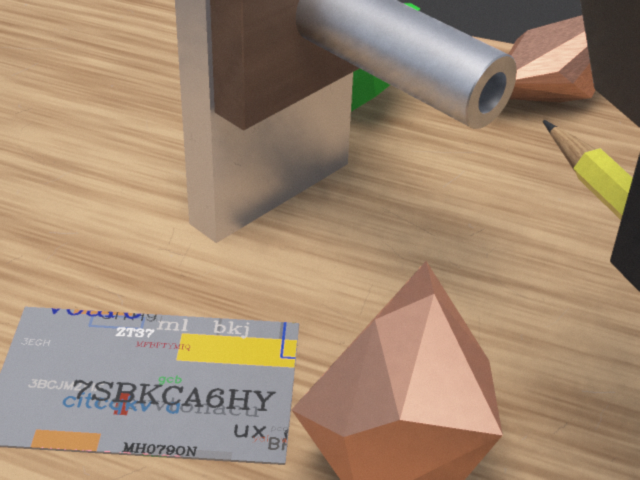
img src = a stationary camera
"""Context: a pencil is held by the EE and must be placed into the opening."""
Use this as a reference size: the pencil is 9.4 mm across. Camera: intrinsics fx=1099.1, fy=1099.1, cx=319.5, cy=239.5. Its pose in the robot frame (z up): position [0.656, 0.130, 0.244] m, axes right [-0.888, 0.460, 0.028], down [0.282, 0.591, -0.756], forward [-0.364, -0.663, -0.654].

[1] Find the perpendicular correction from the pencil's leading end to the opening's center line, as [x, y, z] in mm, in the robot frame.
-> [-0.8, -0.3, 0.0]

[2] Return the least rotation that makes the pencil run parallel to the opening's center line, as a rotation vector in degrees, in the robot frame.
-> [0, 0, 20]

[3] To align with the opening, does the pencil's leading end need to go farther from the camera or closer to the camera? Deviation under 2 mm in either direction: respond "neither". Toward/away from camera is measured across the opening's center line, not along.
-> neither

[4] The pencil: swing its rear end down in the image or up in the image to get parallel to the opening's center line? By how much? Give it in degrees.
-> 12° up

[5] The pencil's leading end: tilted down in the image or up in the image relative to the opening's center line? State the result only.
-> Up

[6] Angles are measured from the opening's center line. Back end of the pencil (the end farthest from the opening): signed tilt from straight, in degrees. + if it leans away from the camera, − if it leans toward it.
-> -16°

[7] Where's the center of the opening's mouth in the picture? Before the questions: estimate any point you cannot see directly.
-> x=492, y=92

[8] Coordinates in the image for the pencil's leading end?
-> x=544, y=121

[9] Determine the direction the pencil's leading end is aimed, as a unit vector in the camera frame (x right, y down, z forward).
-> [-0.43, -0.60, 0.67]

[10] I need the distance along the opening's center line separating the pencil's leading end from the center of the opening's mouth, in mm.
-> 17.4

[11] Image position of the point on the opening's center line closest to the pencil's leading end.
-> x=545, y=120

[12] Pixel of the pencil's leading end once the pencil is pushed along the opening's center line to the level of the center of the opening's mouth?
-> x=490, y=93
